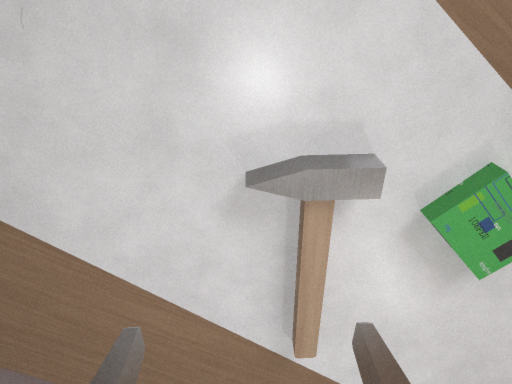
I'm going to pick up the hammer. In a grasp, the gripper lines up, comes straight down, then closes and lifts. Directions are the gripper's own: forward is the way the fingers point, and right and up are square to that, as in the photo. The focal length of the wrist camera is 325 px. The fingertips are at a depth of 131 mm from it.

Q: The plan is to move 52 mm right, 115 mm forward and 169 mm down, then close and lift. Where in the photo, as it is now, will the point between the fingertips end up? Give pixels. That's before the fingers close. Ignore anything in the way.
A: (302, 345)

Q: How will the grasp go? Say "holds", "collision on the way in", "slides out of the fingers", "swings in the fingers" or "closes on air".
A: swings in the fingers
